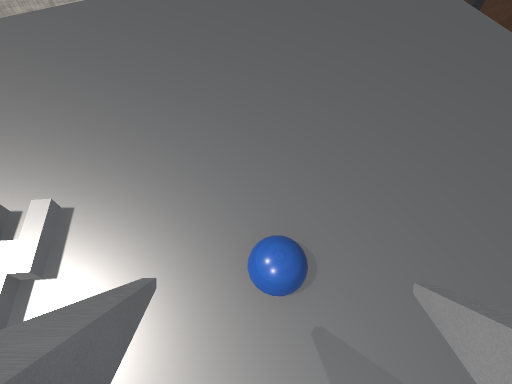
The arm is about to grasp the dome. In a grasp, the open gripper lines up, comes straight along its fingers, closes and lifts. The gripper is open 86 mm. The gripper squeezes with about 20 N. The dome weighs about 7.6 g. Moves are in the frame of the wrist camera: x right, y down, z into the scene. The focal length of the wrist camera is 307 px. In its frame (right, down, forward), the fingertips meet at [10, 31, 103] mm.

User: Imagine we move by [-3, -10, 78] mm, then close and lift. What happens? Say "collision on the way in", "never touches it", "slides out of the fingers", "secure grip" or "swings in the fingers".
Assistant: never touches it

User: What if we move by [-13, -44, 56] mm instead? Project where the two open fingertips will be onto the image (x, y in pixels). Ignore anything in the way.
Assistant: [166, 165] and [333, 168]

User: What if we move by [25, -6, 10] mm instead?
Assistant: [233, 258] and [467, 262]
